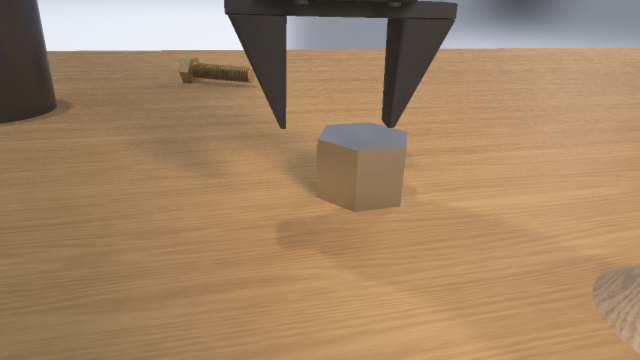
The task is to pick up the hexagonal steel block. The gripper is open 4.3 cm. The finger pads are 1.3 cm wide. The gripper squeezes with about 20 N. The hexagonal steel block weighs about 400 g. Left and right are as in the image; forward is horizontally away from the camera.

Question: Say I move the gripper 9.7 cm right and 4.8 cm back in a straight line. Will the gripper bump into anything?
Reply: No.
